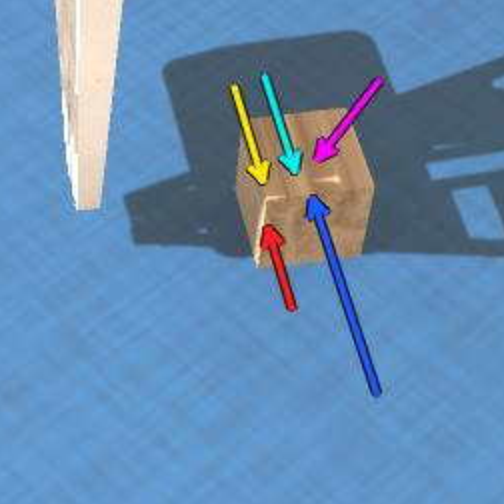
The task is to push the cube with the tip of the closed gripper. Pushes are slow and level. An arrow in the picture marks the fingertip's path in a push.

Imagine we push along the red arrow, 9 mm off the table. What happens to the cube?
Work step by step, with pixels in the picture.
The push goes from [291, 308] to [268, 228].
In the picture, it goes mostly up.
The center of mass is at [301, 188]. Projected to the push's height, it's at [301, 194].
The push's line passes left of the center of mass.
Pushing up, left of the center of mass, turns it clockwise.
Answer: It slides, and turns clockwise by about 30° (seen from above).
